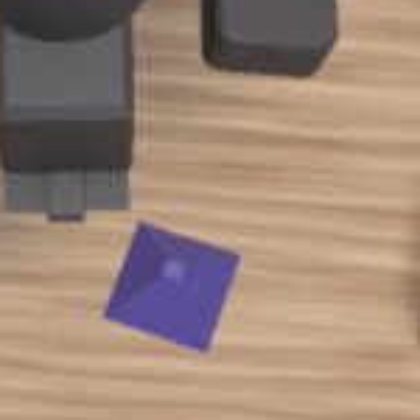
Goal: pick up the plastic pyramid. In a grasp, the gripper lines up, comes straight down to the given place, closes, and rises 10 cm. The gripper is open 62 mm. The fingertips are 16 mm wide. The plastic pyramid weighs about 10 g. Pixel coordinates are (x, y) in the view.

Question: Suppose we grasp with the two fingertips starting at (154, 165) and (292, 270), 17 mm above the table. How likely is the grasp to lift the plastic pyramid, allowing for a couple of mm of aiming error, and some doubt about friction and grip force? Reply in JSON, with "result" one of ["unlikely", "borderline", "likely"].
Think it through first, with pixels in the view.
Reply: Way in: clear.
Between the pads: nothing. They close 11 mm short of it.
Answer: {"result": "unlikely"}
